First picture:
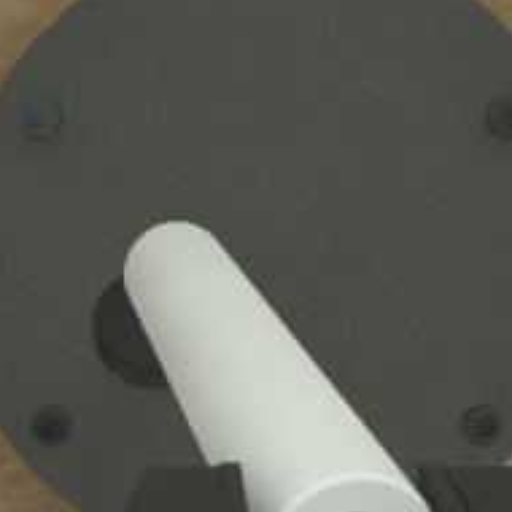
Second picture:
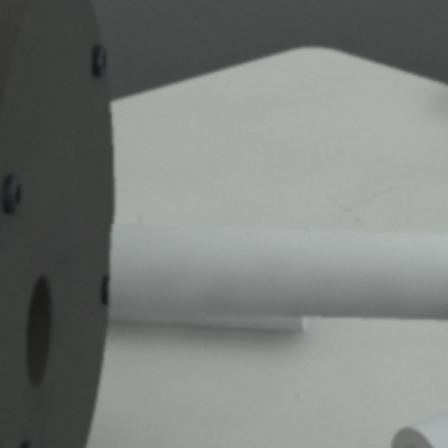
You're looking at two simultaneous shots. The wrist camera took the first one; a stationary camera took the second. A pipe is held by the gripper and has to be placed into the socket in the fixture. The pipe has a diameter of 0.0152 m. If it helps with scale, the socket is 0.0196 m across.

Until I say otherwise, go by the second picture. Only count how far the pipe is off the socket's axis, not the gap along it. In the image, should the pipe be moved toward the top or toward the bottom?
Bottom
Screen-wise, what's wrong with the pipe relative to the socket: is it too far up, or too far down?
It's too far up on the screen.
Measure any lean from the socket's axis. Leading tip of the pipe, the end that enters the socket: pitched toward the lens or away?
Toward the lens
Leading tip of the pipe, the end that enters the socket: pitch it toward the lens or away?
Away
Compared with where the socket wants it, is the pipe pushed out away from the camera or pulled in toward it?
Pulled in
